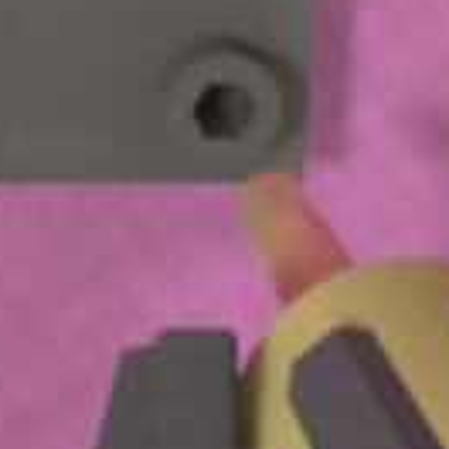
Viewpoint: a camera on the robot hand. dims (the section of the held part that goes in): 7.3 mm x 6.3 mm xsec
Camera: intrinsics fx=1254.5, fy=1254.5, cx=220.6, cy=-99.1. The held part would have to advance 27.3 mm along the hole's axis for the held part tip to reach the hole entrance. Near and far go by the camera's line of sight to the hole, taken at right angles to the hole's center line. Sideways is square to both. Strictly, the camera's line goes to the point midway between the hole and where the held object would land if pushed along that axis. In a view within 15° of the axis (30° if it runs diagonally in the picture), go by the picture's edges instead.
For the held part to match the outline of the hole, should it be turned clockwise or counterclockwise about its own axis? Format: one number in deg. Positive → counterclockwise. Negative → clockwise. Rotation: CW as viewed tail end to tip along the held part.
-3
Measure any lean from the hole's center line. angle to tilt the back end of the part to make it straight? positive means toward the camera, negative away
+2°
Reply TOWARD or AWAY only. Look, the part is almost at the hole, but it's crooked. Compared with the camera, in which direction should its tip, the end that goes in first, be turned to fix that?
AWAY
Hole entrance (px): [224, 111]
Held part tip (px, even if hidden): [269, 201]
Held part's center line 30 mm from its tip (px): [367, 371]
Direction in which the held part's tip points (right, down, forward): [-0.21, -0.19, 0.96]
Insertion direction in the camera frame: [-0.13, -0.18, 0.98]
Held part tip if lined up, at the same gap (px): [262, 206]
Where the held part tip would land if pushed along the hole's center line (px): [230, 106]
